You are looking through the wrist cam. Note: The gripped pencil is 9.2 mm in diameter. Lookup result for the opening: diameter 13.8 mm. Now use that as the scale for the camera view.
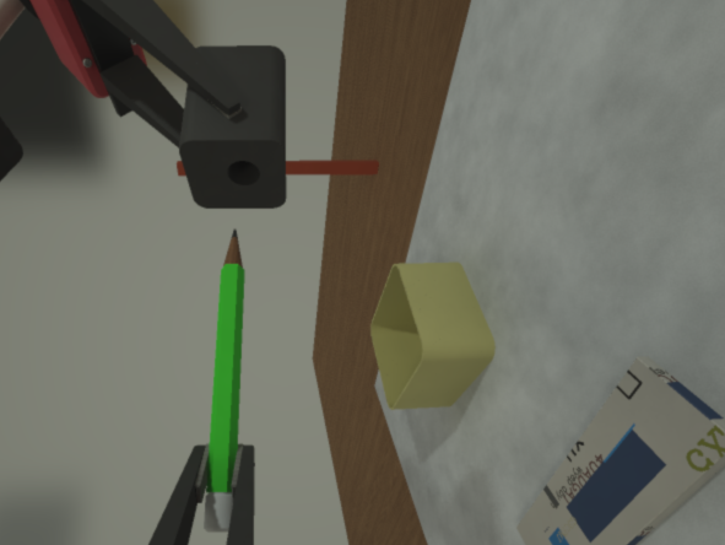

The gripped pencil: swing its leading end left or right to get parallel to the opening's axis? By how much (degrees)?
0.0°
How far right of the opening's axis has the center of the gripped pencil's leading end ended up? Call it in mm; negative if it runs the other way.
-2.4
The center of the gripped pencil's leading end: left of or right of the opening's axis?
Left
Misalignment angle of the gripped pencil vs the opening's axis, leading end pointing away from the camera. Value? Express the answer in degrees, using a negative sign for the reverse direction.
0.0
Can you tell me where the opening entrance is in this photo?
(243, 173)
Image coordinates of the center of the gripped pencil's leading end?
(235, 229)
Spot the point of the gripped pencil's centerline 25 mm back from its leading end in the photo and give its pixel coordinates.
(232, 284)
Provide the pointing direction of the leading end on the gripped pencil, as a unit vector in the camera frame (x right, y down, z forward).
[0.00, -0.93, 0.37]
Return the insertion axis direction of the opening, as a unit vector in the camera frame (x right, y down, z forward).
[0.00, -0.93, 0.37]
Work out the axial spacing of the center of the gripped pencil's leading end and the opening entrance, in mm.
28.7
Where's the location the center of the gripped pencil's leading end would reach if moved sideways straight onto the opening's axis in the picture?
(241, 229)
